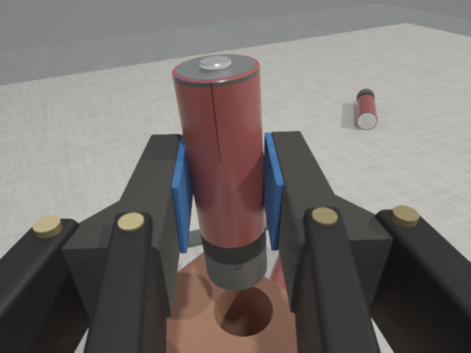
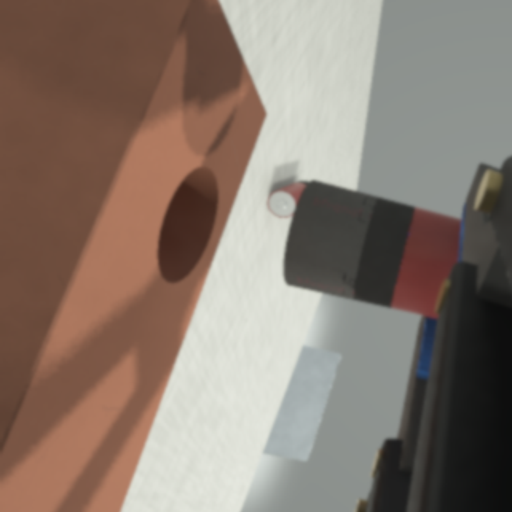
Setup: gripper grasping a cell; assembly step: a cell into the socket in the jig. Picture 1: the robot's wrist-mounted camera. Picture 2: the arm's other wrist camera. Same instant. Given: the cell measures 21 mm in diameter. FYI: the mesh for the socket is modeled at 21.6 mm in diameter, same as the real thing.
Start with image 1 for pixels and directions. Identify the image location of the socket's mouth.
(243, 309)
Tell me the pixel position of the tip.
(237, 266)
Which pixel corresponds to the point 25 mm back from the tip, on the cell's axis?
(231, 211)
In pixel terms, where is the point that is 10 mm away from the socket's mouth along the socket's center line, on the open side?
(242, 291)
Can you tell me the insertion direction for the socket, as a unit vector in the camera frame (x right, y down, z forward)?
[0.03, 0.83, 0.56]
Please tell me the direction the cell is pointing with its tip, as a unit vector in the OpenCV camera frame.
[0.07, 0.82, 0.56]
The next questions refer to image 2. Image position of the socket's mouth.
(190, 225)
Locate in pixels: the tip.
(300, 232)
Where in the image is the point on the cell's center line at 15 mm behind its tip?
(378, 251)
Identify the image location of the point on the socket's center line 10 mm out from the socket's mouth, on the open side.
(250, 241)
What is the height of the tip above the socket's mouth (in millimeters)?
17.2
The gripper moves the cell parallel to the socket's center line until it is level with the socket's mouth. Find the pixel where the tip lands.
(204, 205)
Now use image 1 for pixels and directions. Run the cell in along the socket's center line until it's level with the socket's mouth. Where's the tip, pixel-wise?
(238, 297)
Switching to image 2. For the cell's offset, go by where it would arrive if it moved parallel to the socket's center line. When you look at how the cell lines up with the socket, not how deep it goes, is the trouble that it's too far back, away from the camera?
Yes
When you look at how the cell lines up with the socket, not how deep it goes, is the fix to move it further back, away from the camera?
No
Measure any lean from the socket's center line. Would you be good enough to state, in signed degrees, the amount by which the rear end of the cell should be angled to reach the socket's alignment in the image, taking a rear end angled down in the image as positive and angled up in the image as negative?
+2.1°
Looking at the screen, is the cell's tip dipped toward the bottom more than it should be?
Yes
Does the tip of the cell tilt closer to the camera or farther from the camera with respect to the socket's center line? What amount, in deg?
1.4° farther
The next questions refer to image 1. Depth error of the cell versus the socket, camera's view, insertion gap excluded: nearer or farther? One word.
farther
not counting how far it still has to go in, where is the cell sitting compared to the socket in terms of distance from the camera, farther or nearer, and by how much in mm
farther, 5.0 mm
